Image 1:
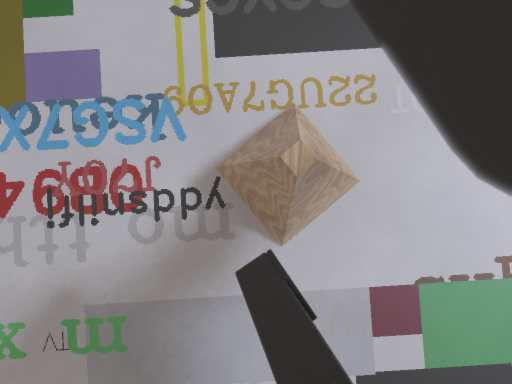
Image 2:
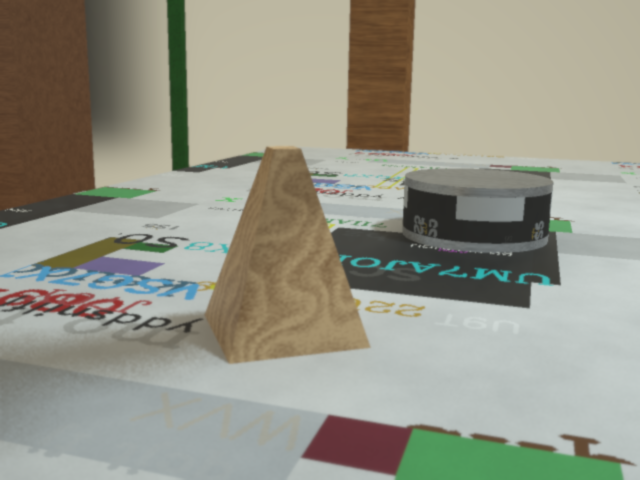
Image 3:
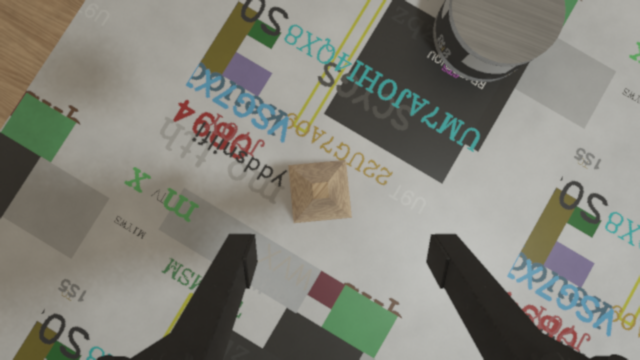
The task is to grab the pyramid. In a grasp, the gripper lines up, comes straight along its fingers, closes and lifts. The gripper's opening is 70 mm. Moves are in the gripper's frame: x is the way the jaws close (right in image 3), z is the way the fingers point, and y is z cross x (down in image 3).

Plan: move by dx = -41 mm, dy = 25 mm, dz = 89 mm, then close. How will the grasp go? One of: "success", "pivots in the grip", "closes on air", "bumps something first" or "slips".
bumps something first
